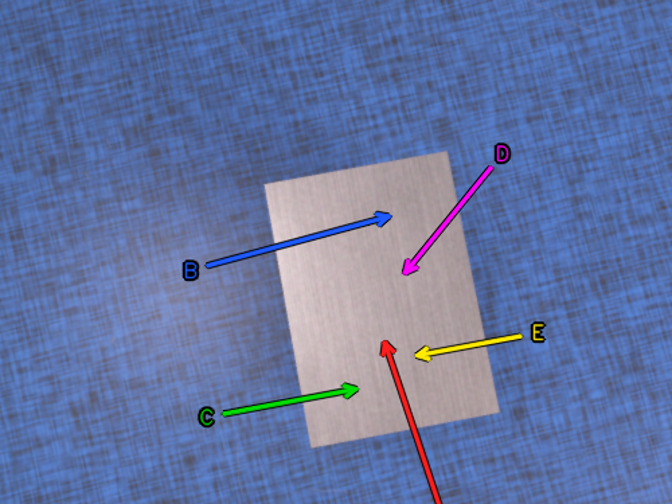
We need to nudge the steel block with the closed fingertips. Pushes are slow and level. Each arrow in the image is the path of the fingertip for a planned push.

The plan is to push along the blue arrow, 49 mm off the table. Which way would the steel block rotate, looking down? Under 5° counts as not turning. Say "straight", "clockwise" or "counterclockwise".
clockwise
